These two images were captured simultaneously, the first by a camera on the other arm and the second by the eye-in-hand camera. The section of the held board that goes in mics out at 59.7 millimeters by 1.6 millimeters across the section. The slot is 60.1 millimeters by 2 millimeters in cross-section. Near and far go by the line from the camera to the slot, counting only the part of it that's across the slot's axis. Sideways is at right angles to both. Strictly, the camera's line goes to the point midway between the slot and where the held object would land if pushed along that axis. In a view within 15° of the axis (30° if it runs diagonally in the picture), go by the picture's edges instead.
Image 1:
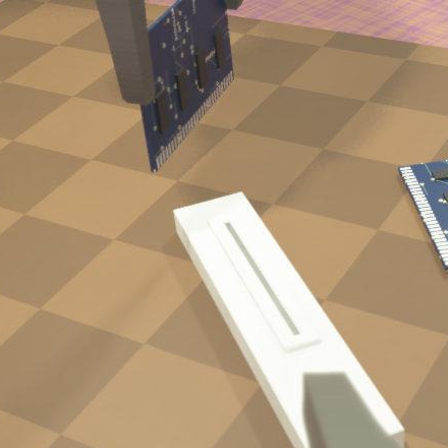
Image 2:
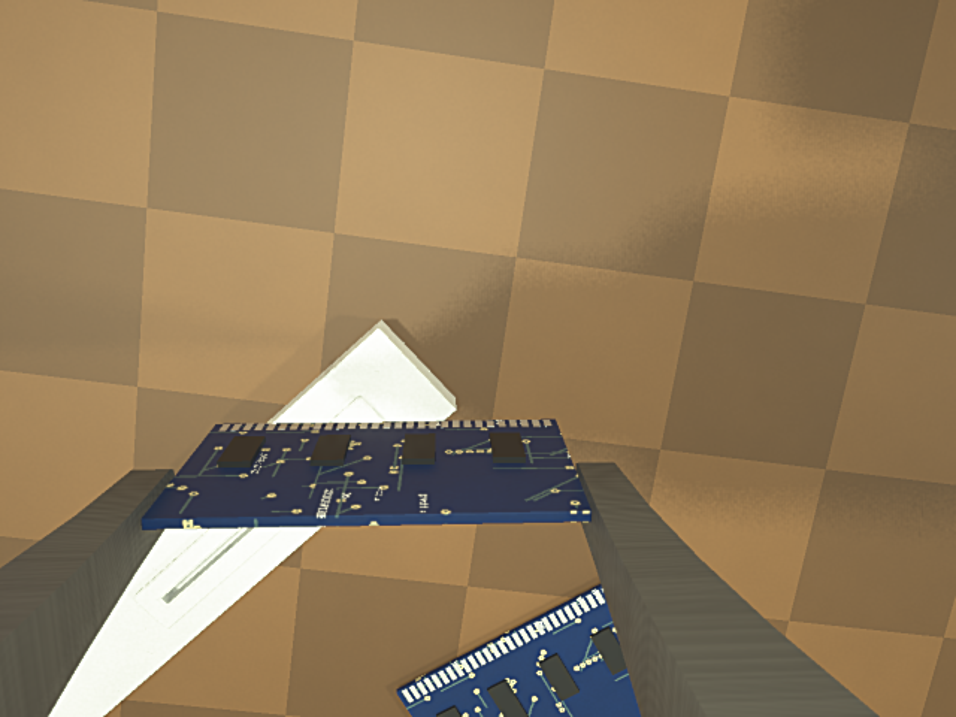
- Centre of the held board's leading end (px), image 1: (195, 122)
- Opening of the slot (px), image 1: (259, 272)
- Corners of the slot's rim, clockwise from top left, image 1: (224, 222), (230, 220), (300, 331), (293, 333)
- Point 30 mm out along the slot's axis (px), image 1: (250, 187)
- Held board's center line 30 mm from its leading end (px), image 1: (183, 33)
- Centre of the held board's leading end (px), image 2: (387, 425)
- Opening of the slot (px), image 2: (260, 517)
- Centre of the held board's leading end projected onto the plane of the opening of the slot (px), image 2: (396, 380)
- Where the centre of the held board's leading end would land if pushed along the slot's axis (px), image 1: (206, 203)
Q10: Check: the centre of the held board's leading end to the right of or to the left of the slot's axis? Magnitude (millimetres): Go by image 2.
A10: Right, 17 mm
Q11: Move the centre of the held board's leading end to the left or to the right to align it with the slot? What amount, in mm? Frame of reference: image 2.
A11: Left, 17 mm
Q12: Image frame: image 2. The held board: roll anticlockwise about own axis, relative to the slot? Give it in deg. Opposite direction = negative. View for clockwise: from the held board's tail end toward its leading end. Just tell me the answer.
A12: -42
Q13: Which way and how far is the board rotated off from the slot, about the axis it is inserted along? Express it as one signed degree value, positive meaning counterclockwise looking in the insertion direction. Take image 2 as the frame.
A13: -42°
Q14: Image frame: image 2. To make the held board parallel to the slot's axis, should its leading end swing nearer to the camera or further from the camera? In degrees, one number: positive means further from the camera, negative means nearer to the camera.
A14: 0
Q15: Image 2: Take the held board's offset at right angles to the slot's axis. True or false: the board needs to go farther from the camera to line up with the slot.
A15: True
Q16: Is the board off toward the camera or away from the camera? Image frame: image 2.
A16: toward the camera
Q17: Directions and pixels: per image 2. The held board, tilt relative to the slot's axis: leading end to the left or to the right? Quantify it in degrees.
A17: 0°
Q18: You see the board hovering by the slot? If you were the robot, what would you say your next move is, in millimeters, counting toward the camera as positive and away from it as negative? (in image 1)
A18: +40 mm
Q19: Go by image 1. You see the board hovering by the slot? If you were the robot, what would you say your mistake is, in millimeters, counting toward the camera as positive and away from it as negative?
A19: -40 mm
